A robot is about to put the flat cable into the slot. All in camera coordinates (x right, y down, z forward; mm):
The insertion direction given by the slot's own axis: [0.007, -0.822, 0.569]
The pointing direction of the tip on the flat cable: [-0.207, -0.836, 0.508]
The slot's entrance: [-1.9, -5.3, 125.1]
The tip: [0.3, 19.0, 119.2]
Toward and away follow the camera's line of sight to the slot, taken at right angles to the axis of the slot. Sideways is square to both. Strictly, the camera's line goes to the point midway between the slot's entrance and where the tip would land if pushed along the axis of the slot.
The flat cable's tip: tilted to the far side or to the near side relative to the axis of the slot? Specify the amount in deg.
Near side, 3 degrees
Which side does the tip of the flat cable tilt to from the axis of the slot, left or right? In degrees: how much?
Left, 12 degrees
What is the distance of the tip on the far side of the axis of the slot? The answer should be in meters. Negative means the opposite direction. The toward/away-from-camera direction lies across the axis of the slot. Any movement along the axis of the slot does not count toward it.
0.0090
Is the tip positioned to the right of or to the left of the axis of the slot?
Right
